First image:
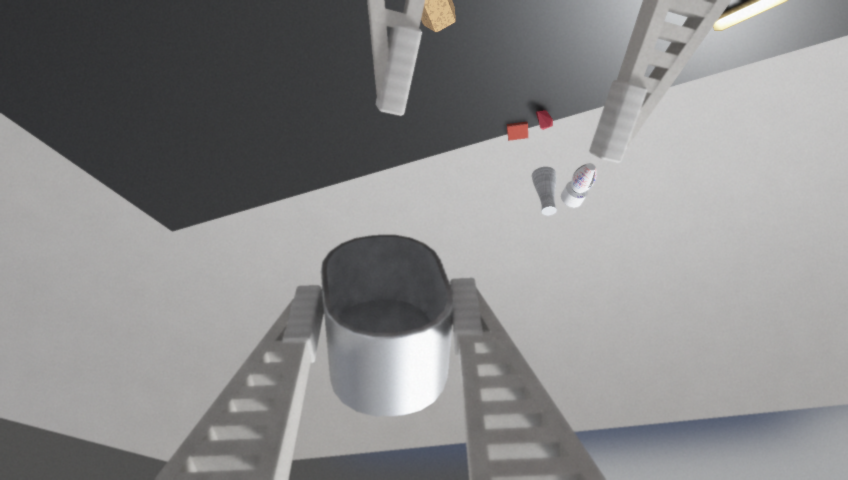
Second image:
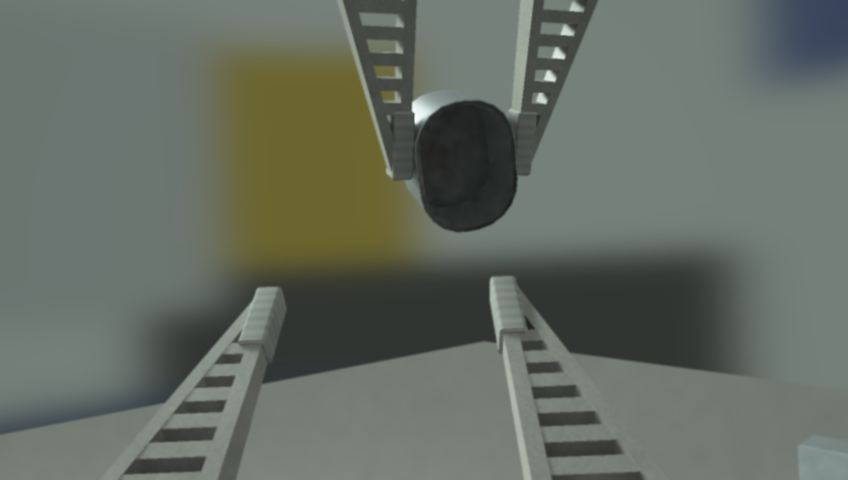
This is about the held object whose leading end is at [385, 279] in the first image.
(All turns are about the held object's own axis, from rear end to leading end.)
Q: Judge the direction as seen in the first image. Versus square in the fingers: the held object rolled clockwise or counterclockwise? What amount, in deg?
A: 11° counterclockwise
